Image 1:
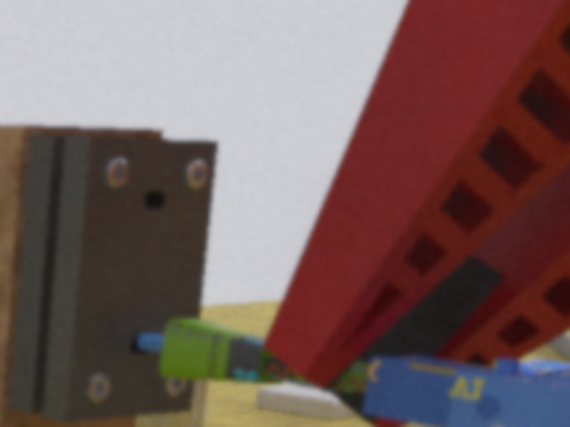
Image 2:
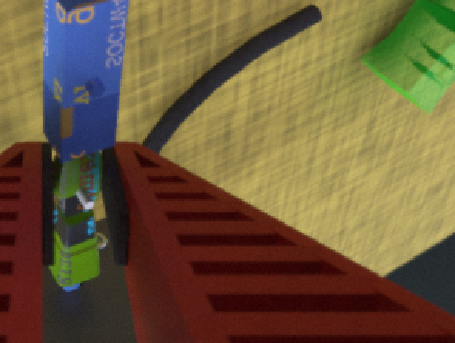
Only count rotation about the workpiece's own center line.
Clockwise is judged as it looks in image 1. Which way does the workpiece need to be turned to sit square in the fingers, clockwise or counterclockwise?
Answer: clockwise

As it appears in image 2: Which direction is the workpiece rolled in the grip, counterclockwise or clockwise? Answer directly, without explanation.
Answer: counterclockwise

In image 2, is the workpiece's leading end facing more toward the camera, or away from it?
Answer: away

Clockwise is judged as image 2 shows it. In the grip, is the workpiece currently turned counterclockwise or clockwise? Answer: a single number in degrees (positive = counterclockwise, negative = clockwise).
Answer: +23
